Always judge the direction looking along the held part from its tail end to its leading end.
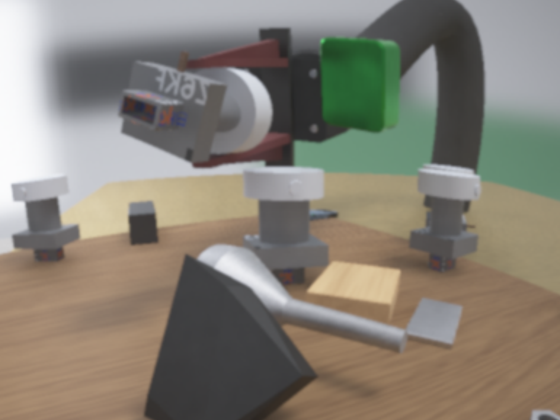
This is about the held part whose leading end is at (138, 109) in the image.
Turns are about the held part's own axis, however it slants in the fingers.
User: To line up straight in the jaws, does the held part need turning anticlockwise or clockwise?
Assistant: Clockwise

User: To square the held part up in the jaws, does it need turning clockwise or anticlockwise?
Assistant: Clockwise
